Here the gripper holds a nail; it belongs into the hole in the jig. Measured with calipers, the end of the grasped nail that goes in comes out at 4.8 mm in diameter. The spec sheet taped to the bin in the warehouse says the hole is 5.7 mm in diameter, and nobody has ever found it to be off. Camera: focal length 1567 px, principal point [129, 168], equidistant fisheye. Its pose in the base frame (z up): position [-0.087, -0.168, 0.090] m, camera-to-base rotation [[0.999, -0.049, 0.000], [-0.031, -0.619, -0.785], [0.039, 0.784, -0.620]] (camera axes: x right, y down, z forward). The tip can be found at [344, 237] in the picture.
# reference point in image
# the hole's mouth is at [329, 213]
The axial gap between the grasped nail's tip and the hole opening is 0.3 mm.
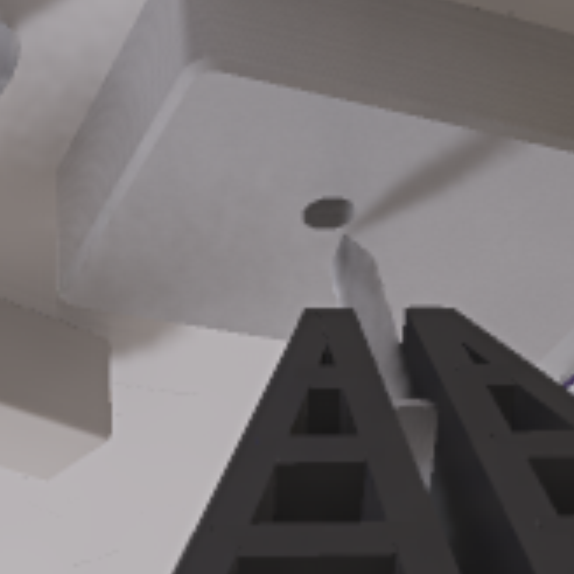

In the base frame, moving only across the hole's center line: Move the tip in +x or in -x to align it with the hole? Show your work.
Move right ≈ -1.3 mm, along [0.99, 0.16, 0.00]
Move away from the camera ≈ -4.2 mm, along [0.16, -0.99, 0.00]
x: -1.3 × 0.99 + -4.2 × 0.16 = -2.0 mm
So: -x
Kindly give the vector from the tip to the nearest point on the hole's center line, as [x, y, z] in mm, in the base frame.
[-1.9, 4.0, 0.0]
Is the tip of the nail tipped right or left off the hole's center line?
Left
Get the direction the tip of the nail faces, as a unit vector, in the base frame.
[0.02, -0.47, -0.88]
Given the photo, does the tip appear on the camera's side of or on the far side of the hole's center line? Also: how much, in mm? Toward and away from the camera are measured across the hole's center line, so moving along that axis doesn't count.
Far side, 4.2 mm
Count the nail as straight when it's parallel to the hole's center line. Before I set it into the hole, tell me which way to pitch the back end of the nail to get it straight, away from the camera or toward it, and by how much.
Away from the camera by 28°
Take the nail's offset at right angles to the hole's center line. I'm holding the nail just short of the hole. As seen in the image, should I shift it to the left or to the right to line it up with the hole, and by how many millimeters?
To the left, 1.3 mm
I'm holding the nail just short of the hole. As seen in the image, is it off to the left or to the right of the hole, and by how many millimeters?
To the right, 1.3 mm
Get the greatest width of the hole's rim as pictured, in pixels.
54 px
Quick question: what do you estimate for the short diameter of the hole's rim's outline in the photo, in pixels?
32 px
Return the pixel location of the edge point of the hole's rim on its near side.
[326, 197]
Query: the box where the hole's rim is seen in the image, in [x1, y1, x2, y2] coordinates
[302, 197, 355, 229]
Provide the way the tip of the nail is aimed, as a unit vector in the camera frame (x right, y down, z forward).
[0.00, -0.40, 0.92]
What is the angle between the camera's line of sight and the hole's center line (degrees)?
54°
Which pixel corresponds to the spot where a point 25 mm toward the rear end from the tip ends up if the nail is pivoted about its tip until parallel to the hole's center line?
[373, 443]
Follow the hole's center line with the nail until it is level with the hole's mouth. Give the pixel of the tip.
[344, 235]
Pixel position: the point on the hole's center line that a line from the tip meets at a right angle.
[329, 216]
